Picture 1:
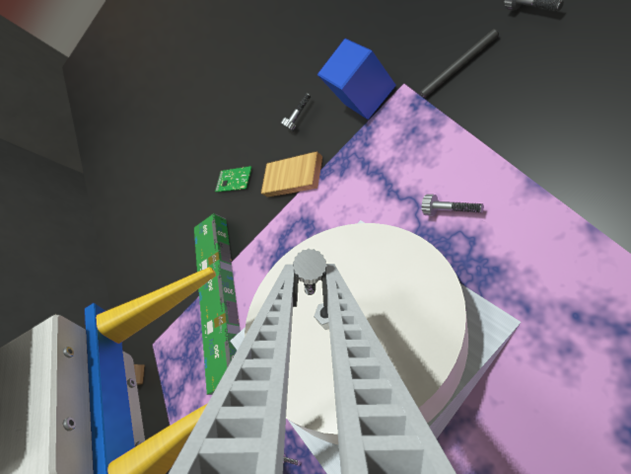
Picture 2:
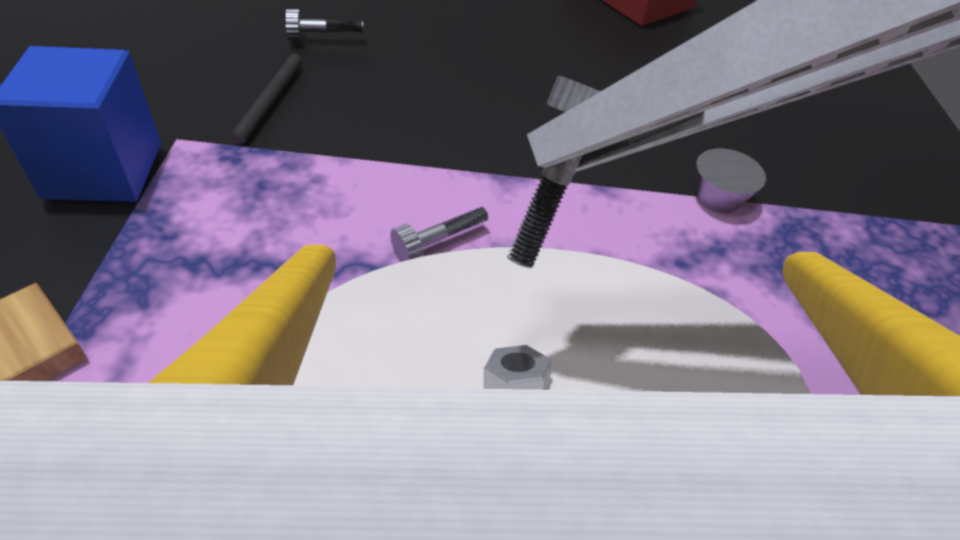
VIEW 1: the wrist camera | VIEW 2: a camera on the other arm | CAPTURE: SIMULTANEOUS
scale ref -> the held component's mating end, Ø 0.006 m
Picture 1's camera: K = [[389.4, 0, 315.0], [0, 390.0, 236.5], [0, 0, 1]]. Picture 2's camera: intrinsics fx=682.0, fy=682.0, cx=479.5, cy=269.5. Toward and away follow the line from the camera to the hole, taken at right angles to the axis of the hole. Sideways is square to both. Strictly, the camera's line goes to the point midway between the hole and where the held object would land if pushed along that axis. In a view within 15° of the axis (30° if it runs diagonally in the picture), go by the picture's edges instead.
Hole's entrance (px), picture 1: [326, 312]
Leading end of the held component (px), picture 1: [309, 290]
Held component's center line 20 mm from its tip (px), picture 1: [309, 276]
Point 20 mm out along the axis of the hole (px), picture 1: [314, 294]
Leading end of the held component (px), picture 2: [519, 262]
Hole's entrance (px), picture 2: [517, 362]
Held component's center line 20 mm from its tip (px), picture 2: [559, 169]
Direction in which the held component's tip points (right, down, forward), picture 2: [-0.37, 0.89, 0.26]
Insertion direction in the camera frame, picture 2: [0.00, 0.89, 0.46]
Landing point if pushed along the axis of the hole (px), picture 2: [516, 363]
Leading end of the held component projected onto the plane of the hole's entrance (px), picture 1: [325, 312]
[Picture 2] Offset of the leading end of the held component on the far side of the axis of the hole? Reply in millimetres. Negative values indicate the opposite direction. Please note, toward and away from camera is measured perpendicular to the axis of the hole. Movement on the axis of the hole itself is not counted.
-1
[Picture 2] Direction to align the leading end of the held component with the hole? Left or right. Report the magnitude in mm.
0 mm
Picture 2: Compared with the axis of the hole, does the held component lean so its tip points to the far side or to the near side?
Near side
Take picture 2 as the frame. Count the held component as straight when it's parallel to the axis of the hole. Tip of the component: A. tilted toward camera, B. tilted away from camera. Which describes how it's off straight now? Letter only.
A
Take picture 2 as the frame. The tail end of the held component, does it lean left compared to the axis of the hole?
No
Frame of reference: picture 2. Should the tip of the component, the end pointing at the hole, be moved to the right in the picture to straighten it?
Yes
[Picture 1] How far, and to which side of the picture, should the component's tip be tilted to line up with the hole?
9.7° to the right
